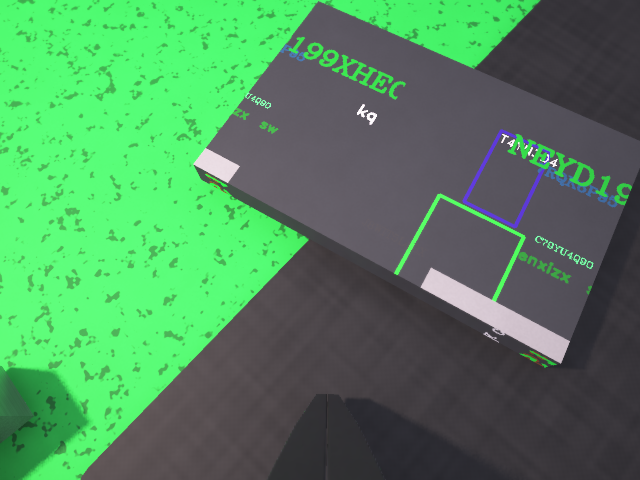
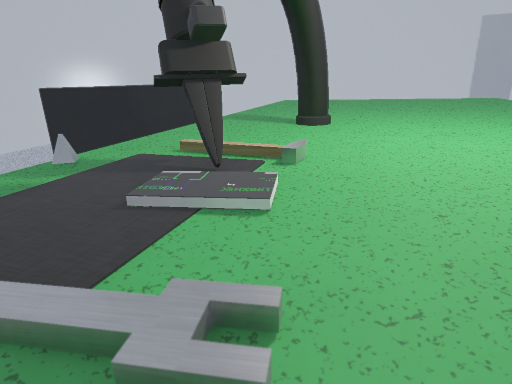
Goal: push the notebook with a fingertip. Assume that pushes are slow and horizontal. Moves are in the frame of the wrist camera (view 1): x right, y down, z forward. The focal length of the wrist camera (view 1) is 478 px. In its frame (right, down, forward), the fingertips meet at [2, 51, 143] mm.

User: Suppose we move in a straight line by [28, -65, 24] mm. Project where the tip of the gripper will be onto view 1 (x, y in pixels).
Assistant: [405, 199]

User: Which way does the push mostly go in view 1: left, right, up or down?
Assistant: up

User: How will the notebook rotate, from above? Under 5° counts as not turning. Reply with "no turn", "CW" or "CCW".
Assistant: no turn
